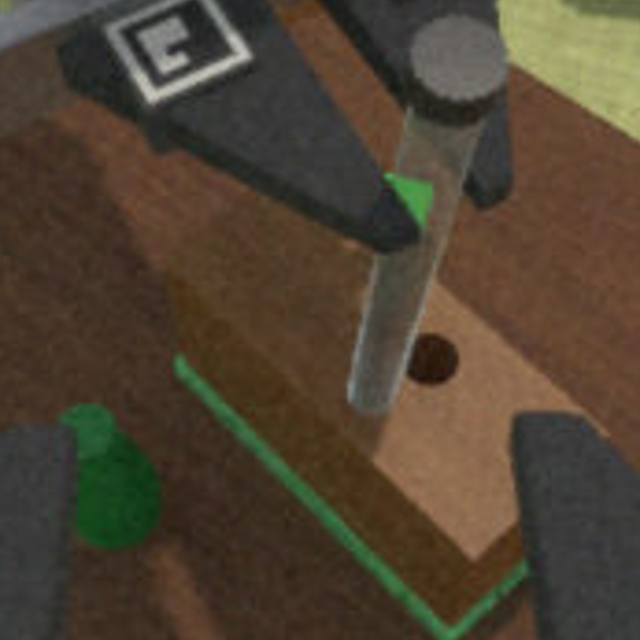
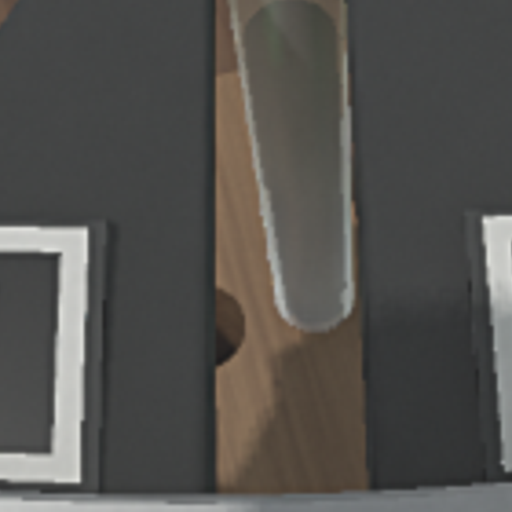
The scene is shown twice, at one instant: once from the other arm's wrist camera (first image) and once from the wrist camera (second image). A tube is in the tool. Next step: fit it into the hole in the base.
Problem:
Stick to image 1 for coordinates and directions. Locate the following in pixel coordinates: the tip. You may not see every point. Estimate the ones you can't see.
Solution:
x=371, y=394

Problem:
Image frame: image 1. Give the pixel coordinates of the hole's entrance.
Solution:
x=429, y=359

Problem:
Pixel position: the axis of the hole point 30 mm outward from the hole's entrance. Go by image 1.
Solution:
x=443, y=278

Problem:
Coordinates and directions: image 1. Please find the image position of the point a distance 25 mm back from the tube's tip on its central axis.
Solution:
x=386, y=337

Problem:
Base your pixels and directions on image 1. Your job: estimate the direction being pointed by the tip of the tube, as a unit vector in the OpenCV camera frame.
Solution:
[-0.03, 0.39, 0.92]

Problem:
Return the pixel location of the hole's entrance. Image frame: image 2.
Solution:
x=198, y=326

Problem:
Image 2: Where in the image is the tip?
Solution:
x=315, y=299

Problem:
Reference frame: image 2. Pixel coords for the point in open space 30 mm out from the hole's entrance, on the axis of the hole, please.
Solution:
x=173, y=237

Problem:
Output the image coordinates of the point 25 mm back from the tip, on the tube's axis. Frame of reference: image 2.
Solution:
x=306, y=204

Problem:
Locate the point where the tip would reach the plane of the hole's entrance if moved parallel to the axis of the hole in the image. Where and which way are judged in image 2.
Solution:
x=315, y=306

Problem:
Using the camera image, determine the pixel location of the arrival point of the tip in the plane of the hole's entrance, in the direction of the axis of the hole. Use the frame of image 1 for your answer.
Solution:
x=370, y=401

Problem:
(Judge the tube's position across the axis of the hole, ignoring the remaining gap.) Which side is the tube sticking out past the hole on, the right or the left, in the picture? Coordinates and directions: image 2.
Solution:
right

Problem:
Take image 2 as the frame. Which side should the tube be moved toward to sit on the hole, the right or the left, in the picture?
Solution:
left

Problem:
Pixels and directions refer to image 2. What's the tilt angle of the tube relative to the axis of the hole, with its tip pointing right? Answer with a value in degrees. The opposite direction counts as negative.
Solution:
1

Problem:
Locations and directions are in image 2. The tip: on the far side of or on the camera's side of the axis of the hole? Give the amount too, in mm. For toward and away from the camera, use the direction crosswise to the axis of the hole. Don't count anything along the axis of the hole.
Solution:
0.4 mm to the far side

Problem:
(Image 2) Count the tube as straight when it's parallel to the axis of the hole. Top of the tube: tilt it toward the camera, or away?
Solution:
Toward

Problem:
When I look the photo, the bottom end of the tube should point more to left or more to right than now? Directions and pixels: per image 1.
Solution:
right

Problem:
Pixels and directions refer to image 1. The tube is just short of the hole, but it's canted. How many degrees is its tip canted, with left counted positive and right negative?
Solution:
+4°
